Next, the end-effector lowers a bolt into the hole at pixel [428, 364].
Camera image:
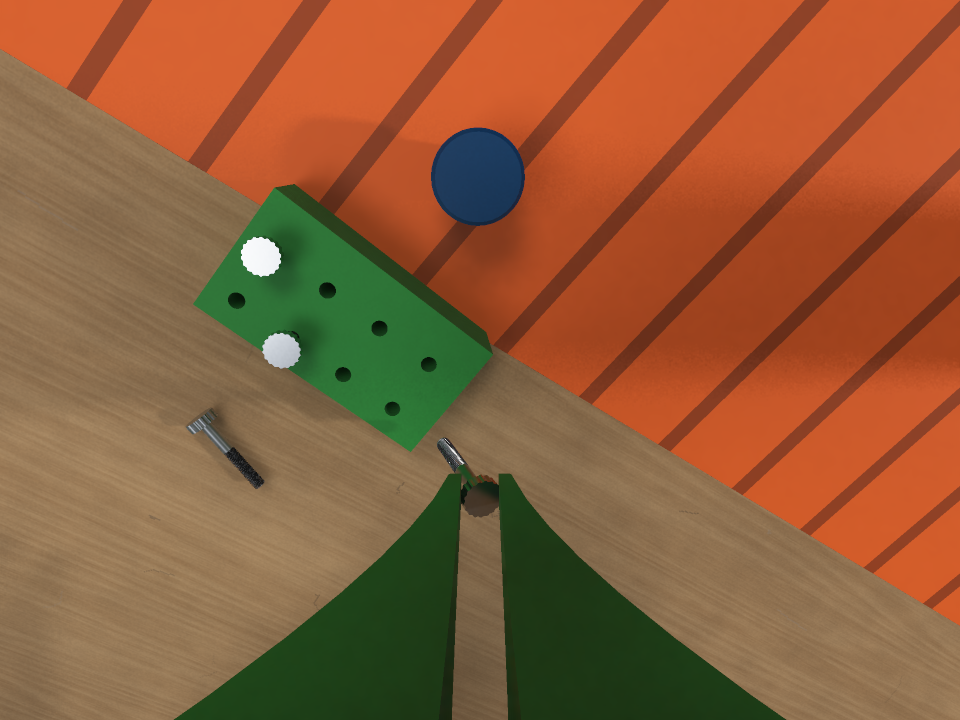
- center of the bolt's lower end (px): (443, 443)
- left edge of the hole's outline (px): (420, 364)
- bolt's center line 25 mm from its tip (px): (475, 489)
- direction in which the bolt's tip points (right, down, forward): [-0.36, -0.31, 0.88]
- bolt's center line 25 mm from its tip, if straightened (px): (445, 491)
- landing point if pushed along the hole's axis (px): (442, 426)
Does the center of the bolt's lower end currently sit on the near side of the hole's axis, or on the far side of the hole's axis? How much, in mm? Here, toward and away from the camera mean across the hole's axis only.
far side, 19.2 mm
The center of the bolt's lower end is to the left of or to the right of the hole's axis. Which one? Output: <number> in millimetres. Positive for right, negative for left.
3.8
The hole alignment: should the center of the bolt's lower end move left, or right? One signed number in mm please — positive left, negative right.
3.8
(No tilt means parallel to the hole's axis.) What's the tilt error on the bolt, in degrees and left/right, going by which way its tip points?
17° left
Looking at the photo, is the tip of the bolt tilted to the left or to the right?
To the left.
